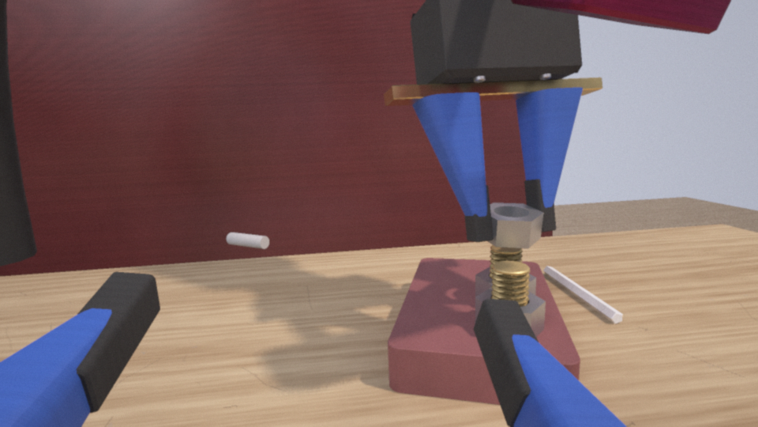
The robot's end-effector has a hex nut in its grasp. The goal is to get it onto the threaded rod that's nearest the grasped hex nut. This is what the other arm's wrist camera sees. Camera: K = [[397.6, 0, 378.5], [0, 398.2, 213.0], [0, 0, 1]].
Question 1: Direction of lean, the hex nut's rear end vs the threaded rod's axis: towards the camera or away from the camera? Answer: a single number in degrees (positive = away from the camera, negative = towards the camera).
-7
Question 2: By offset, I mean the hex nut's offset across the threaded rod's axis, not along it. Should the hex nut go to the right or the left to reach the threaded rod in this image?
The left
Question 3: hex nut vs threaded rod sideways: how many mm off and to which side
1.1 mm, right
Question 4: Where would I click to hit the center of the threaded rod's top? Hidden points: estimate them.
(506, 247)
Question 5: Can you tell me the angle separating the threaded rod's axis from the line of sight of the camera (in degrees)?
73°
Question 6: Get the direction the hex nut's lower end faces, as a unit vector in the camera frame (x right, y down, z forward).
[0.03, 0.94, 0.34]
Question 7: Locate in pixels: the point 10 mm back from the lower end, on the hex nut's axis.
(510, 218)
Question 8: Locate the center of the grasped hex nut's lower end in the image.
(508, 237)
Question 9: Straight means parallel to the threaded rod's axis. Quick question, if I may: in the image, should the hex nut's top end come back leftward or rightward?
It should come back 3° leftward.
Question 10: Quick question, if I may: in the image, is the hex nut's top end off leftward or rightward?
It is off 3° rightward.
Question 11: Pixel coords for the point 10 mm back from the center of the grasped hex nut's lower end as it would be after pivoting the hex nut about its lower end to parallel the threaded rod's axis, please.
(509, 217)
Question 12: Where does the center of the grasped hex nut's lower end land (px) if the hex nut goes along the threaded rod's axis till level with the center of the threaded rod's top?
(508, 247)
